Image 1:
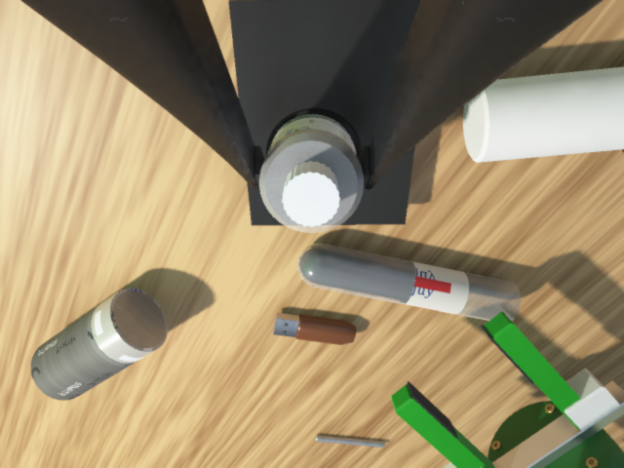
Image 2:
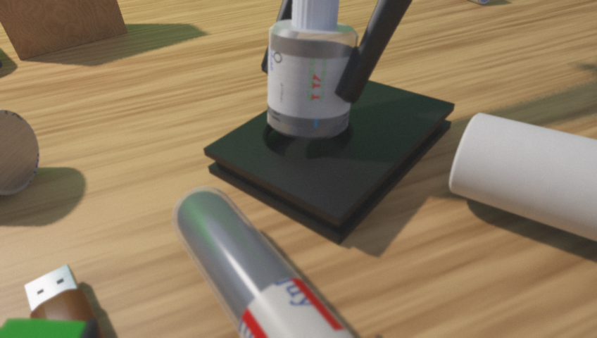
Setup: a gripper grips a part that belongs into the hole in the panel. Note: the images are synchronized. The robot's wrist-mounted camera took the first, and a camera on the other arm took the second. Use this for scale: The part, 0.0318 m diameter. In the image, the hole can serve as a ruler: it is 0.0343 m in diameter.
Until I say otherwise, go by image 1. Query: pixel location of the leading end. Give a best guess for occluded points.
(312, 156)
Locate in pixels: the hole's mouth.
(314, 154)
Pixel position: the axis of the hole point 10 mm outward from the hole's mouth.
(314, 166)
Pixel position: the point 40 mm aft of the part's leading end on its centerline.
(311, 189)
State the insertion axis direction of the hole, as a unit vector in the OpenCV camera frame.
[0.00, -0.57, 0.82]
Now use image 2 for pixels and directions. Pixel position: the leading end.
(307, 125)
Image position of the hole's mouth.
(307, 132)
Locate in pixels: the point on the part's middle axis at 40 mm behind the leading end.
(314, 19)
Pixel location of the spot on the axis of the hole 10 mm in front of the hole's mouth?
(306, 110)
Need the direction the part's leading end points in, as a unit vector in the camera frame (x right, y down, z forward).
[-0.05, 0.87, 0.49]
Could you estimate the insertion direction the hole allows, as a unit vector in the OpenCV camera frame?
[0.06, 0.79, 0.61]
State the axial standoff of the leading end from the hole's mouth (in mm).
2.8 mm
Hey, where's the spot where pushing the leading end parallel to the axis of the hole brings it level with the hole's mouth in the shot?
(307, 131)
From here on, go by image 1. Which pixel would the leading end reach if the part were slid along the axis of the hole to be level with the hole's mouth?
(312, 153)
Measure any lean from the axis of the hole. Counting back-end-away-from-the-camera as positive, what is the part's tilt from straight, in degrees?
-11.2 degrees
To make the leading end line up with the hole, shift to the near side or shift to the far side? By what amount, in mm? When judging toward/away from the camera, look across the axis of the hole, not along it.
Far side, 0.5 mm
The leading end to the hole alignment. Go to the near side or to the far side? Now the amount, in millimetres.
Far side, 0.5 mm
